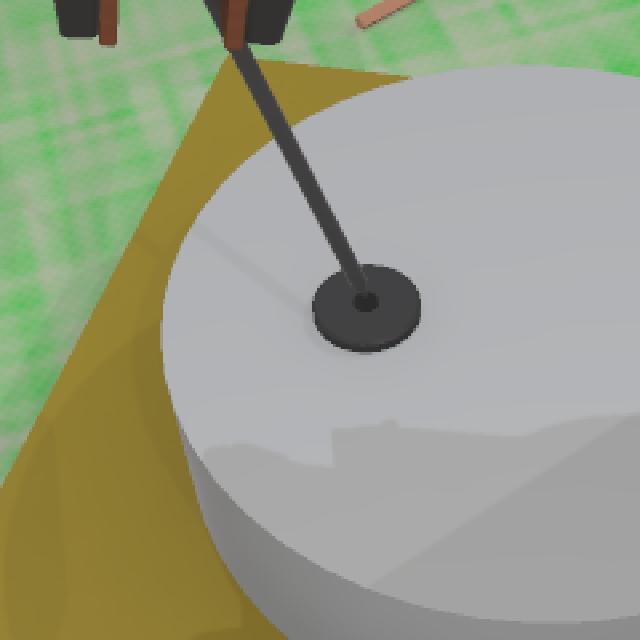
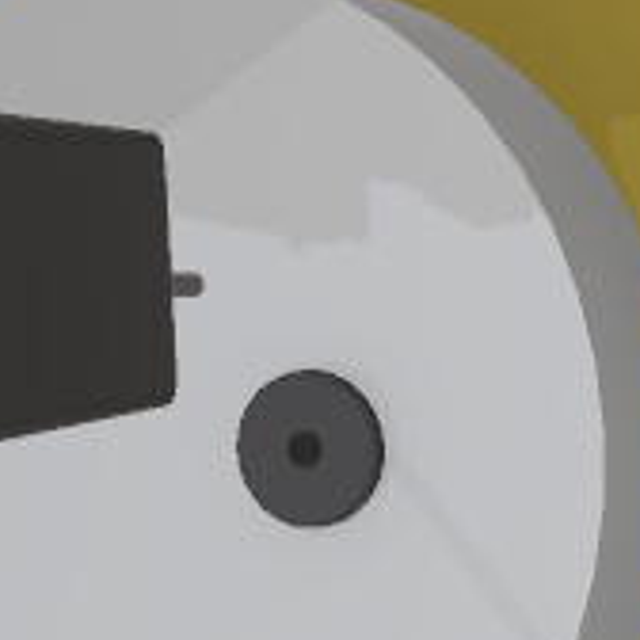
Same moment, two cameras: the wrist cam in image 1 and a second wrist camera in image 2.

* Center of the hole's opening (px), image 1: (365, 302)
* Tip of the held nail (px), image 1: (365, 296)
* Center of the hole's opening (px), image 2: (304, 449)
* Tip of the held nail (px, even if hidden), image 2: (202, 285)
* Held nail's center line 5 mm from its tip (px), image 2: (185, 285)
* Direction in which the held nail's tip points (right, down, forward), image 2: [0.21, 0.06, 0.98]
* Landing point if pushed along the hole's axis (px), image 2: (298, 281)
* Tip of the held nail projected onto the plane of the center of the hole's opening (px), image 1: (378, 393)
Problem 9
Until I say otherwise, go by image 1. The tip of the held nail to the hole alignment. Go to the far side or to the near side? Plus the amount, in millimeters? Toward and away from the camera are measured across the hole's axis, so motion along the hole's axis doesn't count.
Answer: 14.2 mm to the far side
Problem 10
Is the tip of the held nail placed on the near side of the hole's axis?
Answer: Yes
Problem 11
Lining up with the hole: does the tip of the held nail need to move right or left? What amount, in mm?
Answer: 0.1 mm left
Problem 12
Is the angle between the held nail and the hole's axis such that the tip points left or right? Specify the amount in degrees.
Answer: 13° right
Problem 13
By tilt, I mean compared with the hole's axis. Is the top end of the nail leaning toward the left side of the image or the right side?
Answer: Left side
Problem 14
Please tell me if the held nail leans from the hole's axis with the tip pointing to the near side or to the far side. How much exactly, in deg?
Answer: 1° to the far side
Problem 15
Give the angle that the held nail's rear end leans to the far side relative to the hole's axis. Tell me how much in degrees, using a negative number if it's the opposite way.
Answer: -1
